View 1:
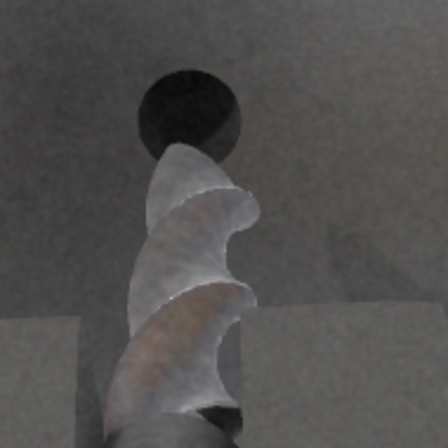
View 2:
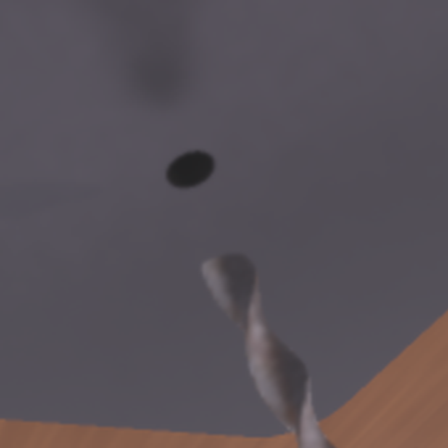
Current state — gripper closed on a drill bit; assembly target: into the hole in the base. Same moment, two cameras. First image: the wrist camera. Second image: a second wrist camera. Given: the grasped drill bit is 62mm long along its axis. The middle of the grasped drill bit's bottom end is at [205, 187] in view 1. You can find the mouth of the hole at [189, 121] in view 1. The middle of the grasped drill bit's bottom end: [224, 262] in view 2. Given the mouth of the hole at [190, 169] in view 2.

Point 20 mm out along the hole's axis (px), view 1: [218, 240]
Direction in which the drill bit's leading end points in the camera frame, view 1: [-0.06, -0.41, 0.91]
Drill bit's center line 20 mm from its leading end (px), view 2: [303, 422]
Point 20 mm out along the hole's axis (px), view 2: [248, 329]
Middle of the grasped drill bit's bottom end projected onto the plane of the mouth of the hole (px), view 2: [190, 169]
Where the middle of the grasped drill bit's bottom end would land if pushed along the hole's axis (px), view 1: [189, 121]
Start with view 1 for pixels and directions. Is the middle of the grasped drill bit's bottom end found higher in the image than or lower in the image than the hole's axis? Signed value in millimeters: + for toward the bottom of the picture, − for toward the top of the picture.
0.0
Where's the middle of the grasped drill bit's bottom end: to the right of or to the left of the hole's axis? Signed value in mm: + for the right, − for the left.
0.0
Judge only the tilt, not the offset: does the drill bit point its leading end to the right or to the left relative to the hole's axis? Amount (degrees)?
Right, 6 degrees
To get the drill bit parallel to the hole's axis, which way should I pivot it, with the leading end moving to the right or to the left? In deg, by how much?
Left, 6 degrees
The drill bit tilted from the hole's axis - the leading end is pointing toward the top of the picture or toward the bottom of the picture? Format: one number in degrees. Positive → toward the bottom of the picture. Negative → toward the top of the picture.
+1
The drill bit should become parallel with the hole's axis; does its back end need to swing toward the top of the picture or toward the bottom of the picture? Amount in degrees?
Down, 1 degree
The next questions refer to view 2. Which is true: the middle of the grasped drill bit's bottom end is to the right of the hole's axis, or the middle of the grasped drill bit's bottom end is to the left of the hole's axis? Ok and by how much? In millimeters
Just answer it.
0.0 mm
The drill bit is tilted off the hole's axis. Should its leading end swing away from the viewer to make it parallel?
No
